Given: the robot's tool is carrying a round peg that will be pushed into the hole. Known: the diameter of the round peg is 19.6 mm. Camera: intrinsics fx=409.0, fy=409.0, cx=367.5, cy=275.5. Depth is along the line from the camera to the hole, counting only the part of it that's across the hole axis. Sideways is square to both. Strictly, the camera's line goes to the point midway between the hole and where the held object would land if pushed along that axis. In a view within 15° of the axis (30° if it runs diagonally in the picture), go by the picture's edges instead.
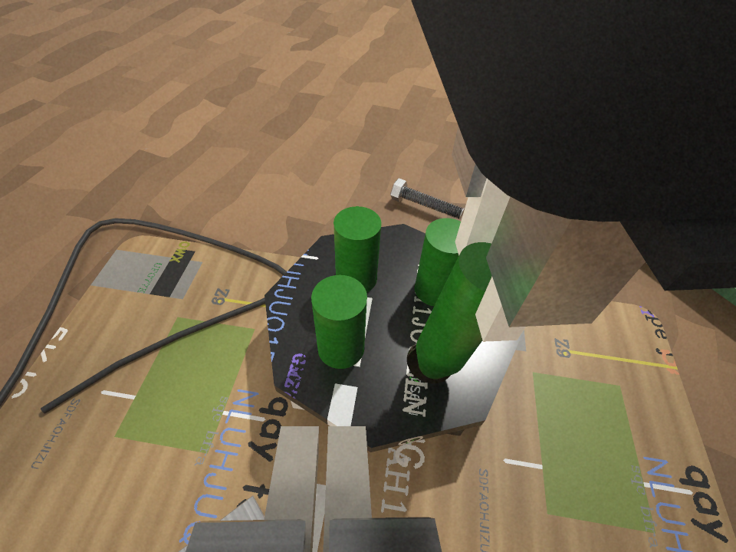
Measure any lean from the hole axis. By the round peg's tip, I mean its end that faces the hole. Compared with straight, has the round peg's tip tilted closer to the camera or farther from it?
Closer to the camera.
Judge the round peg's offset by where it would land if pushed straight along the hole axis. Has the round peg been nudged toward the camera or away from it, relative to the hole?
Toward it
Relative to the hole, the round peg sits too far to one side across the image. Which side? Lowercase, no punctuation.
right
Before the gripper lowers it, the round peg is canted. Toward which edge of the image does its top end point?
Right
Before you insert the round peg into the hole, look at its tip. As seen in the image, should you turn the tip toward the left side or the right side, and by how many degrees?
The right side, 6 degrees
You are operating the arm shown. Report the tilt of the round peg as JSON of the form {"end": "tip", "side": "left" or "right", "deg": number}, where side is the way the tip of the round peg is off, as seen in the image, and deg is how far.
{"end": "tip", "side": "left", "deg": 6}
